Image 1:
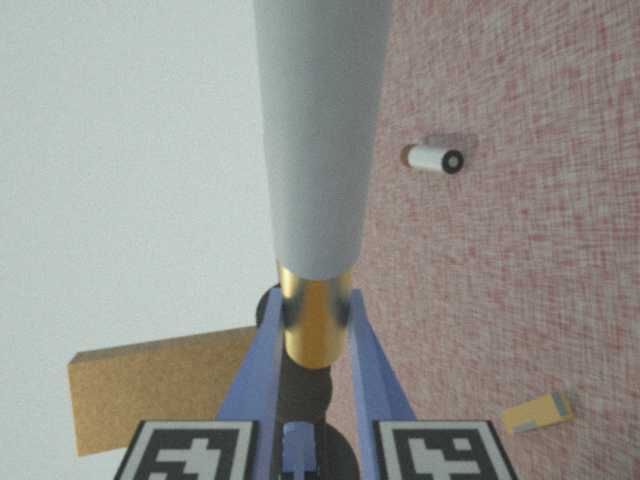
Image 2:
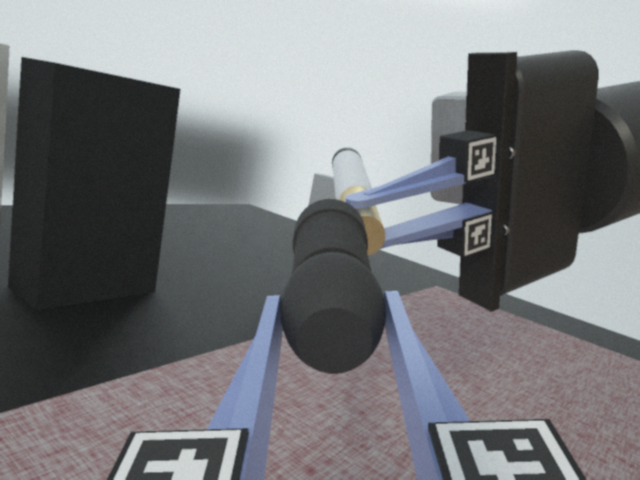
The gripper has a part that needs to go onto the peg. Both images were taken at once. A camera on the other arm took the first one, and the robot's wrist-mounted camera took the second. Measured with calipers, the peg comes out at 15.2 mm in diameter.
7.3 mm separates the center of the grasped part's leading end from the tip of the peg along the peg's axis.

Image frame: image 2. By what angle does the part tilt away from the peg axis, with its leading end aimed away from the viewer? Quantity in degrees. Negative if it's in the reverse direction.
1

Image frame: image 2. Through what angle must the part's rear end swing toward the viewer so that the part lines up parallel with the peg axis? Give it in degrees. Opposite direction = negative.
-1

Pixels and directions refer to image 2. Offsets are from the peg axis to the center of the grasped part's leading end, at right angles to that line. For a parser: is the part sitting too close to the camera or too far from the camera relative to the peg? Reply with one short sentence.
It is too close to the camera.

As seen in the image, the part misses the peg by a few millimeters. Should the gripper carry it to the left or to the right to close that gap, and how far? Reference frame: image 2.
To the right, 11.6 mm

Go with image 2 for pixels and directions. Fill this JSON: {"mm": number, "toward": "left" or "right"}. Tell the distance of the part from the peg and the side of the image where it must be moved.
{"mm": 11.6, "toward": "right"}

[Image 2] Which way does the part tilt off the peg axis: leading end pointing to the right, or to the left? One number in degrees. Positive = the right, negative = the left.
0

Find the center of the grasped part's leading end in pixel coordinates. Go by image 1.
(298, 313)

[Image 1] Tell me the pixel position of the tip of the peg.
(315, 340)

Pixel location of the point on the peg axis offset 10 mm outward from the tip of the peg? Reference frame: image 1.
(314, 357)

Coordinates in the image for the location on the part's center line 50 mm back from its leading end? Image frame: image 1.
(298, 383)

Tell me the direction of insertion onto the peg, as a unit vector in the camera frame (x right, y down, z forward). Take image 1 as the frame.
[0.01, -0.61, -0.79]

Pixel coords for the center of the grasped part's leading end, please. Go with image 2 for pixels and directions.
(329, 232)

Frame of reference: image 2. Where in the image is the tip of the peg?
(364, 236)

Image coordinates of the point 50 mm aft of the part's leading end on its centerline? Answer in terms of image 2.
(332, 299)

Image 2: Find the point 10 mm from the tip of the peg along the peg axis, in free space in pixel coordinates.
(366, 246)

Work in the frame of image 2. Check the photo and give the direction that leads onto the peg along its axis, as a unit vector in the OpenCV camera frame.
[0.01, -0.36, 0.93]

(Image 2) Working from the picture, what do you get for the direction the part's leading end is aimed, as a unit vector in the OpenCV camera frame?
[0.01, -0.35, 0.94]

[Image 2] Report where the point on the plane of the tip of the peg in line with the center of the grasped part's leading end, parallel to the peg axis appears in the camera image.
(329, 225)

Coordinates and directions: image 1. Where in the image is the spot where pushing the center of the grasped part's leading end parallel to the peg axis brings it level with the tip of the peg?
(297, 300)

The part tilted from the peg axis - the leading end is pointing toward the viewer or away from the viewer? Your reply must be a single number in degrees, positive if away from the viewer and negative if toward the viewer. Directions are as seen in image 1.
0
